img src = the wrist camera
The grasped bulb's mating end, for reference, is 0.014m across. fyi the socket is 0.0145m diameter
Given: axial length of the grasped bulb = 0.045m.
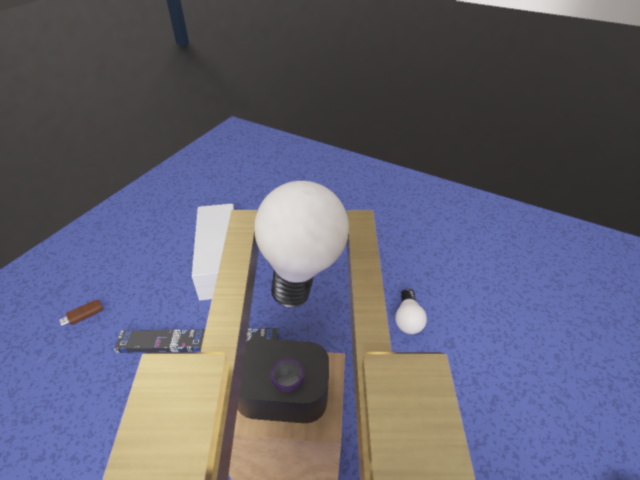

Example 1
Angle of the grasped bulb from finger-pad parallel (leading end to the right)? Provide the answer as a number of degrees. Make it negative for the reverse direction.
-9

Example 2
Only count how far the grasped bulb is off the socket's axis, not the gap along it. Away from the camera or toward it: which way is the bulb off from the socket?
toward

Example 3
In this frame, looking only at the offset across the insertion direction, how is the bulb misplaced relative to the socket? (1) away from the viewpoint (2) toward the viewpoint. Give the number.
2

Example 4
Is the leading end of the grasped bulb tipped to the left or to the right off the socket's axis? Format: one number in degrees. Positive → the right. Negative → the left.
-9

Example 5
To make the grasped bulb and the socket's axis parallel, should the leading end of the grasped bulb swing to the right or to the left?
Right
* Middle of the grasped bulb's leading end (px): (290, 293)
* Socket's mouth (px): (287, 373)
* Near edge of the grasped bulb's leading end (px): (291, 308)
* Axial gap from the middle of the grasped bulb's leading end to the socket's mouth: 86.8 mm
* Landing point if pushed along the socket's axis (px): (298, 405)
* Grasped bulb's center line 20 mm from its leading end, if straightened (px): (287, 253)
